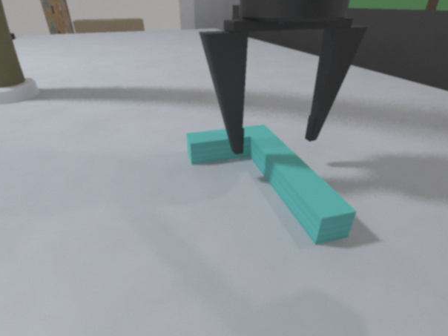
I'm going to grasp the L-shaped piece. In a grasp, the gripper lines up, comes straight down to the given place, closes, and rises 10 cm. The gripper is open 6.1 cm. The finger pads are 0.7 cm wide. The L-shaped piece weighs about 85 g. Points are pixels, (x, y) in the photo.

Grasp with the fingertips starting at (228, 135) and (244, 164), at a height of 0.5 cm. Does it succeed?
Yes.
